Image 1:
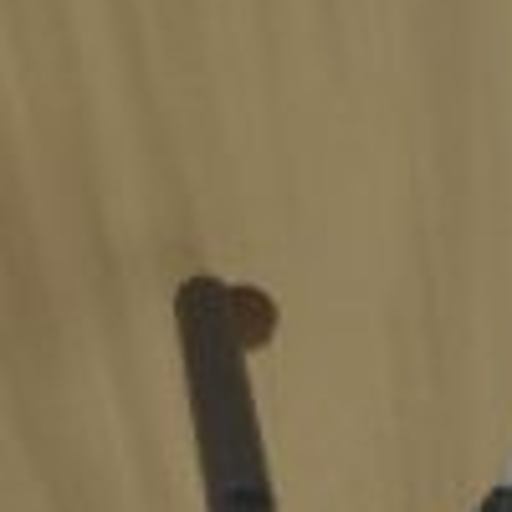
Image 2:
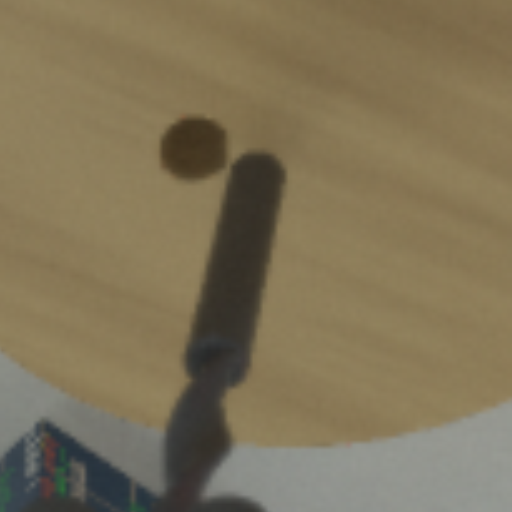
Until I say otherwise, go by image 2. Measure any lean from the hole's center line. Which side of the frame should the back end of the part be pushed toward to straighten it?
Right

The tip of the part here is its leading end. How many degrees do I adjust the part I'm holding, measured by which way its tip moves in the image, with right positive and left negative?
-10°

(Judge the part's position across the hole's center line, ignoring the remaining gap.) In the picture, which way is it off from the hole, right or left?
right

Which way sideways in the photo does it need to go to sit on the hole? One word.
left

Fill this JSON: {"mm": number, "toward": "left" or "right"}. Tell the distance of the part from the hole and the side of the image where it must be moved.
{"mm": 7, "toward": "left"}
